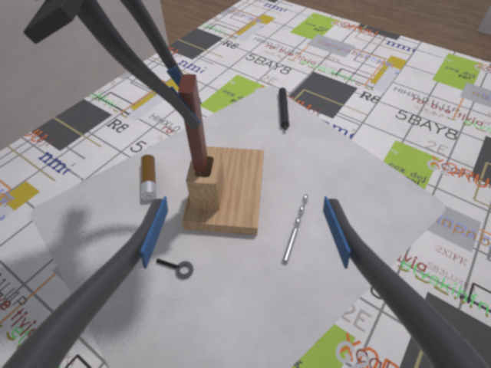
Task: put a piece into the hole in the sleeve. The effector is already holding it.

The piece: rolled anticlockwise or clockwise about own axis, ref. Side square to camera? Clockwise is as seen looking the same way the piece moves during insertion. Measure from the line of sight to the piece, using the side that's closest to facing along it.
clockwise
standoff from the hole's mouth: 3.5 mm
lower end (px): [200, 161]
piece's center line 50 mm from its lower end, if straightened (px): [193, 115]
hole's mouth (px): [204, 166]

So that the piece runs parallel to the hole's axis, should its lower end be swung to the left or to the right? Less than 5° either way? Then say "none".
none
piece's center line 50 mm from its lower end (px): [192, 116]
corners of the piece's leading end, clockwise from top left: [196, 152], [207, 152], [205, 171], [193, 170]
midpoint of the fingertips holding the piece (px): [197, 114]
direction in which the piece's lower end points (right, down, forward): [0.00, 0.60, 0.80]

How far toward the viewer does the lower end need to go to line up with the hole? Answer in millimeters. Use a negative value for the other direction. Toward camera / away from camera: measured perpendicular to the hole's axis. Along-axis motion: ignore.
2.8
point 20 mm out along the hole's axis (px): [201, 149]
